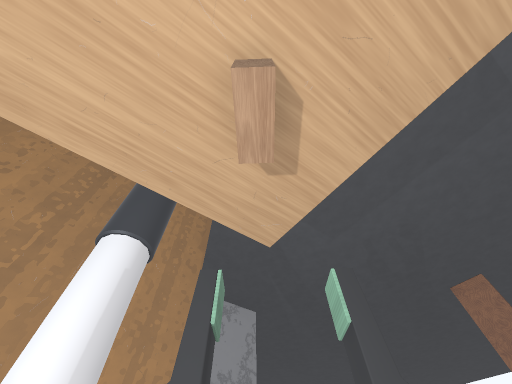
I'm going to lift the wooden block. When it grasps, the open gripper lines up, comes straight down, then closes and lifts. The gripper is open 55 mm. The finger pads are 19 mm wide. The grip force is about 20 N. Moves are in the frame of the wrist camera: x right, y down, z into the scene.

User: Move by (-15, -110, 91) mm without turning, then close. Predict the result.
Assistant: The fingers miss it, and close on air.

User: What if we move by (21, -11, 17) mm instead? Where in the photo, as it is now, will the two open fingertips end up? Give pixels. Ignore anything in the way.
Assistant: (262, 251) and (354, 250)

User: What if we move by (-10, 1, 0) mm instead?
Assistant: (204, 282) and (308, 281)
